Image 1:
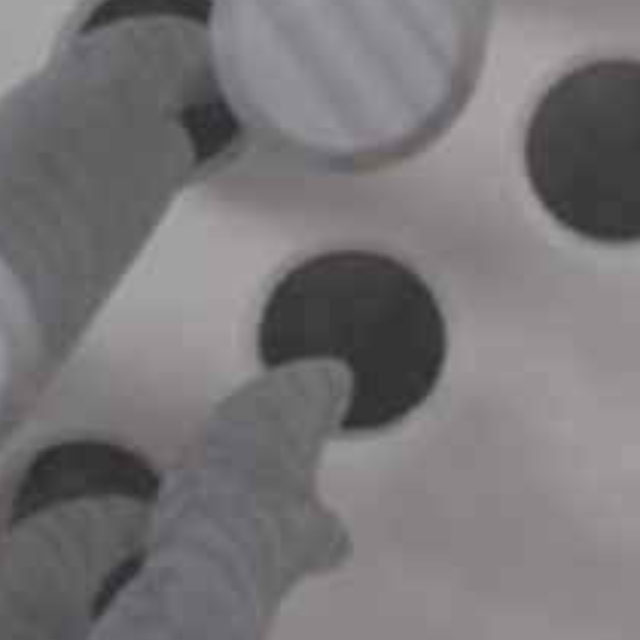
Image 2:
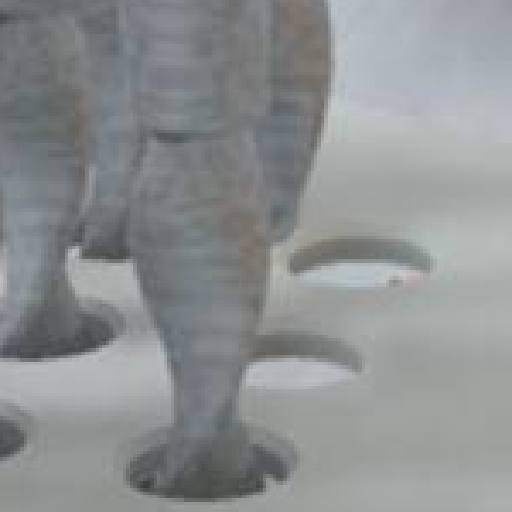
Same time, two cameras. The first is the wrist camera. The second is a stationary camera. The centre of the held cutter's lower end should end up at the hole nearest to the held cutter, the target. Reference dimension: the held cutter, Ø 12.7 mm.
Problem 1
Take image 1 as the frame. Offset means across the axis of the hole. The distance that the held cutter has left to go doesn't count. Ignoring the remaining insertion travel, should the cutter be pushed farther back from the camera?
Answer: No.
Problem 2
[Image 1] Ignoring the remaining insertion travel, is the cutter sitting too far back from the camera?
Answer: Yes.
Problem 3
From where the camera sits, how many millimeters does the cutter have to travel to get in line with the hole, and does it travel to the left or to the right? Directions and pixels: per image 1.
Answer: 2.7 mm, to the right
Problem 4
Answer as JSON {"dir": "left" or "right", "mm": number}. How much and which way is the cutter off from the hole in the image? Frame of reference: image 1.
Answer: {"dir": "left", "mm": 2.7}
